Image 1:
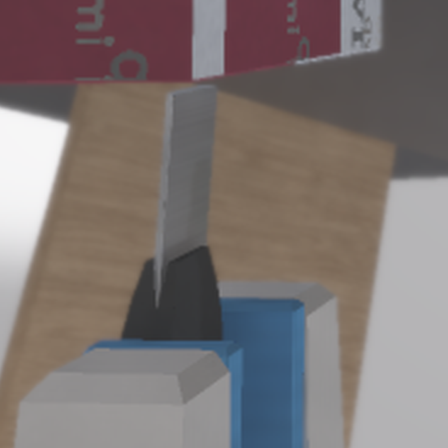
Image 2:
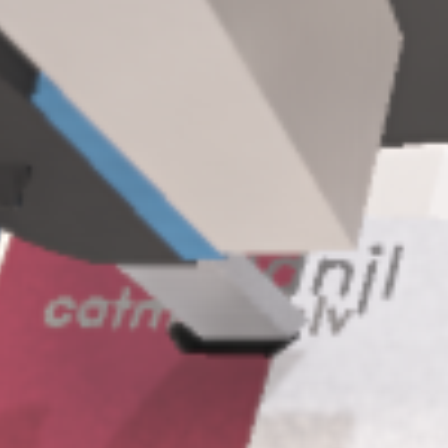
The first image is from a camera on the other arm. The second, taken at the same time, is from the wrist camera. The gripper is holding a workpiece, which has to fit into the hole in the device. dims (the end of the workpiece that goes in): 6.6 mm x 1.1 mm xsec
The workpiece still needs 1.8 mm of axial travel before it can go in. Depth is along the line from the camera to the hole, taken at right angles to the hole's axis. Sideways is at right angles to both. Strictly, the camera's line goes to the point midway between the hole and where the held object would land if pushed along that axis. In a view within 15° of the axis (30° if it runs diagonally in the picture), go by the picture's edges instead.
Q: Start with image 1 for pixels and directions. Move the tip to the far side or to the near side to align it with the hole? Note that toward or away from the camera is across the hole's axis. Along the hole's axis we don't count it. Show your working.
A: Image 1: tip at (190, 89), hole at (181, 67)
Image 2: tip at (248, 329), hole at (231, 339)
Let g be the gap along the axis, d the offset away from image 1's camera, and s the offset to the right in image 1
s ≈ 0.6 mm
In image 1 it looks 1.7 mm out along the axis: 1.0 g - 0.06 d = 1.7
In image 2 it looks -0.2 mm out along the axis: 0.55 g - 0.82 d + 0.18 s = -0.2
Solving: g = 1.8 mm, d = 1.6 mm
Answer: Near side
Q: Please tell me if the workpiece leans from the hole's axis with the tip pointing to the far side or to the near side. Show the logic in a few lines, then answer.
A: Tip at (190, 89)
10 mm back along its center line: (180, 221)
If it were straight, that would be at (187, 222)
The difference has a component of 1.4 px to the far side
At about 2.5 px/mm, that's 1.4 / 2.5 = 0.6 mm
Its tail end leans asin(0.6 / 10) = 3° that way, so its tip points to the near side
Answer: Near side
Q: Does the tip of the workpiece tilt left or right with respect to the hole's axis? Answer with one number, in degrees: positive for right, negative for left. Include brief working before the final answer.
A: Tip at (190, 89)
10 mm back along its center line: (180, 221)
If it were straight, that would be at (187, 222)
The difference has a component of 6.7 px left
At about 14.56 px/mm, that's 6.7 / 14.56 = 0.5 mm
Its tail end leans asin(0.5 / 10) = 3° that way, so its tip points right
Answer: 3
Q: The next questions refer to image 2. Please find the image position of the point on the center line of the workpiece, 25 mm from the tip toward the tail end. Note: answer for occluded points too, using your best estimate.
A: (29, 129)
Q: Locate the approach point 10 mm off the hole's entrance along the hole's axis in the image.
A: (153, 260)
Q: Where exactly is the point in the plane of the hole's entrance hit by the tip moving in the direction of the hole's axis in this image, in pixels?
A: (261, 342)
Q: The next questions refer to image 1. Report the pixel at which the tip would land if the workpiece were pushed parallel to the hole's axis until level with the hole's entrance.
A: (190, 65)
